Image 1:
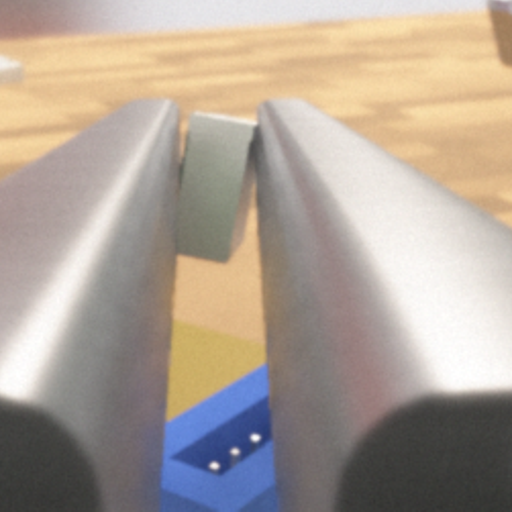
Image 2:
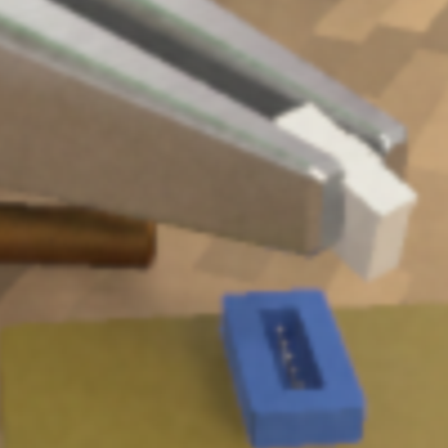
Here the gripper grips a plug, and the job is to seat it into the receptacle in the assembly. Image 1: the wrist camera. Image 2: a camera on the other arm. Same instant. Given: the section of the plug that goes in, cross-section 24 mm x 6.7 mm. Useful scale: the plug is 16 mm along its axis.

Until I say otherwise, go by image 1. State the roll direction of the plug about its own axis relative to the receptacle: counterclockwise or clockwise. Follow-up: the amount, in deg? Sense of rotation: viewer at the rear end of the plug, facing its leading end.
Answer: 30° counterclockwise

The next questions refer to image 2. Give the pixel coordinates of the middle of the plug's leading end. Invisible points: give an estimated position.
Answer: x=333, y=230

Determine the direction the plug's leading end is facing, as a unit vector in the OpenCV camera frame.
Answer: [-0.05, 0.61, 0.79]

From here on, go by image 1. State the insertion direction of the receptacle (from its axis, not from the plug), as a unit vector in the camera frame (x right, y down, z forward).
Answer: [0.00, 0.99, 0.13]

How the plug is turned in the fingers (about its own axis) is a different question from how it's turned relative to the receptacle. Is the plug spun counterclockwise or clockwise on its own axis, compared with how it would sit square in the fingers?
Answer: Clockwise

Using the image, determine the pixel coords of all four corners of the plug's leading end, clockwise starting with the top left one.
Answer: x=168, y=253, x=193, y=234, x=243, y=243, x=227, y=265

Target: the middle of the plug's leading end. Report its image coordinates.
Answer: x=209, y=248

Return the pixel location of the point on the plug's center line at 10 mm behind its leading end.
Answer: x=223, y=166

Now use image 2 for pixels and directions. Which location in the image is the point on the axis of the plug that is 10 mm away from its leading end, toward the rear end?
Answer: x=340, y=185

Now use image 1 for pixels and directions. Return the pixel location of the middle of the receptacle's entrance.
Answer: x=255, y=426

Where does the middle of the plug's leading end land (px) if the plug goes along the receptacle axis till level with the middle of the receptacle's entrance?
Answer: x=209, y=417

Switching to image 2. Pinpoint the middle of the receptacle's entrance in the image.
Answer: x=290, y=347

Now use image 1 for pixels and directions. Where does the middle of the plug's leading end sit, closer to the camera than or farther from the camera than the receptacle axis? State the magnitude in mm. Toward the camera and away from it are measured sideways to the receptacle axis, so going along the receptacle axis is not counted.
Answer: 2.4 mm farther

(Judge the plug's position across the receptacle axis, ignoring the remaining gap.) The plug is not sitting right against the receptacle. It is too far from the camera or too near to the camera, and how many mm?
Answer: Too far from the camera, by 2.4 mm.

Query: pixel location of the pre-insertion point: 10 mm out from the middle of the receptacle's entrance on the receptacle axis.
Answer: x=255, y=347

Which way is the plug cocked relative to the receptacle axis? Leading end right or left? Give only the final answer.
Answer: Left

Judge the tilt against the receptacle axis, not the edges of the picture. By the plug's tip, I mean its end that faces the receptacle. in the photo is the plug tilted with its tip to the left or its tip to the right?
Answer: left

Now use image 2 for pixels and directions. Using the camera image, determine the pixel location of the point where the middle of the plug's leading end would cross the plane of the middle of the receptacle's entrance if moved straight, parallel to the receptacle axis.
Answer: x=323, y=340

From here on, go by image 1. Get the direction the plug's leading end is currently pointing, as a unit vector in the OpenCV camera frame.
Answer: [-0.18, 0.98, -0.07]

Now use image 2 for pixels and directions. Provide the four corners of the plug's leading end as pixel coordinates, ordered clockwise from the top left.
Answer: x=271, y=196, x=302, y=180, x=398, y=266, x=366, y=284

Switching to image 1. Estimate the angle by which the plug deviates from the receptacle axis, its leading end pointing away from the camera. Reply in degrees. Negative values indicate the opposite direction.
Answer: -12

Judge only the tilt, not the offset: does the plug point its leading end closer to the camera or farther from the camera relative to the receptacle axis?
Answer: Closer
